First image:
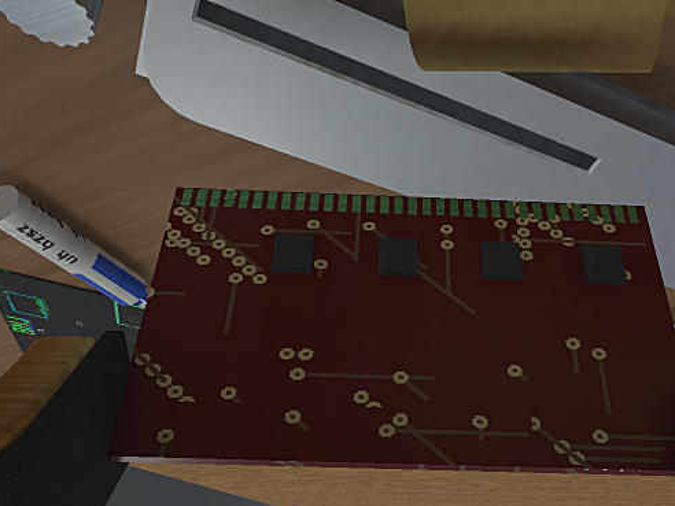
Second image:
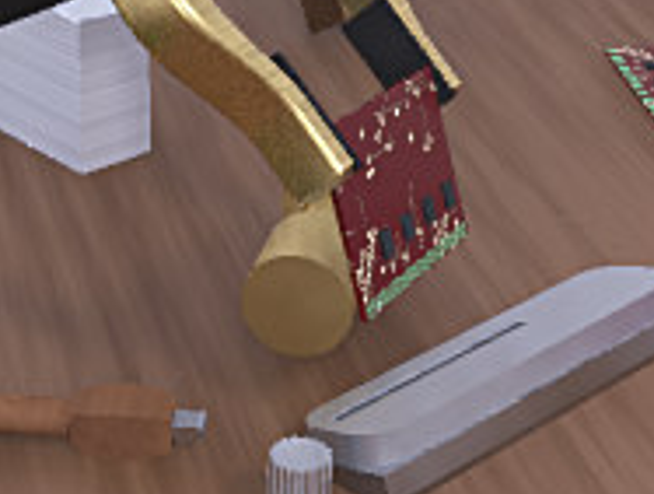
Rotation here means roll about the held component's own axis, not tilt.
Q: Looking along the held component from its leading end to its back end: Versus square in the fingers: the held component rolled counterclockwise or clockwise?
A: Counterclockwise
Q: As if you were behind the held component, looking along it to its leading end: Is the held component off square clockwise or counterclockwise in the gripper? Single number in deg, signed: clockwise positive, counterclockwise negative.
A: 3
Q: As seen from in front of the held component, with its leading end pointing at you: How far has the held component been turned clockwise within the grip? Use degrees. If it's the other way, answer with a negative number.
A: -3
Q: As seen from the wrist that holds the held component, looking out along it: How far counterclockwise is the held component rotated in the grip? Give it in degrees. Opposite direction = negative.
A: -3
